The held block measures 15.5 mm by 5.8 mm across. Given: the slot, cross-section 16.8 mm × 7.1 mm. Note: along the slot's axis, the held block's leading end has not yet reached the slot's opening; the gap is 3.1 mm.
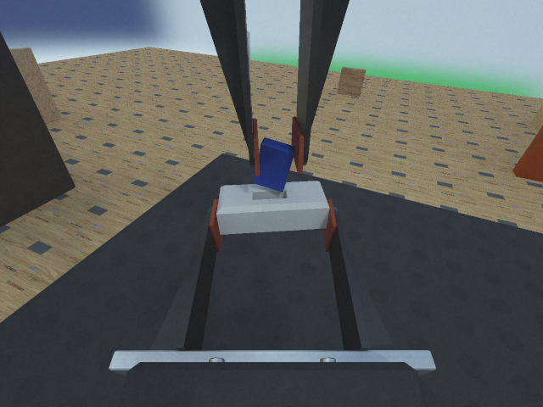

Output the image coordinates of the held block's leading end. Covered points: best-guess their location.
(269, 185)

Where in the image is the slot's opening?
(269, 194)

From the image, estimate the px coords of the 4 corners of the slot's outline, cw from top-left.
(253, 191), (285, 189), (286, 197), (253, 199)

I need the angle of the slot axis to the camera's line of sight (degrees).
54.4

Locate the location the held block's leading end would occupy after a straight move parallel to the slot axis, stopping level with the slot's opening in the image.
(269, 190)

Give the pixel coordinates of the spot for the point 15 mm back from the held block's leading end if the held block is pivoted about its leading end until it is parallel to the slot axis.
(268, 159)

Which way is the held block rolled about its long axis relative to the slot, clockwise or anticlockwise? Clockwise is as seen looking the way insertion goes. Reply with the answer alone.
Clockwise

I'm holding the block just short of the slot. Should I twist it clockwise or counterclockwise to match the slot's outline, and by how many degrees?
Counterclockwise, 16.9 degrees.

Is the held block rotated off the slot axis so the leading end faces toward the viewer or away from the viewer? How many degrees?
10.0° away

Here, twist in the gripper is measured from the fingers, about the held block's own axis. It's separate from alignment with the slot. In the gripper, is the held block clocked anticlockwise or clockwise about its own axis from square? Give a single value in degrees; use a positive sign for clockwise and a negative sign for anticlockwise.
17.9

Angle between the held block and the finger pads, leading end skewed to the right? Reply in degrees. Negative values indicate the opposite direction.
-10.5

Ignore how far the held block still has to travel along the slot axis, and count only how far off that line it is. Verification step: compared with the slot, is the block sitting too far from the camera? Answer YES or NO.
YES

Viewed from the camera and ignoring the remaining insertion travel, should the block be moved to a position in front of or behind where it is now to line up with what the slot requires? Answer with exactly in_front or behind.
in_front

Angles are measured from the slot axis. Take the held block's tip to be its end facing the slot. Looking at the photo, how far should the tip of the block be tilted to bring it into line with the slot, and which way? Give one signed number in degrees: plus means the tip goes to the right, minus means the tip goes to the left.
11.0°

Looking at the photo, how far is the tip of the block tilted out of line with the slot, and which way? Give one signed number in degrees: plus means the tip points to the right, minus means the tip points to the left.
-11.0°
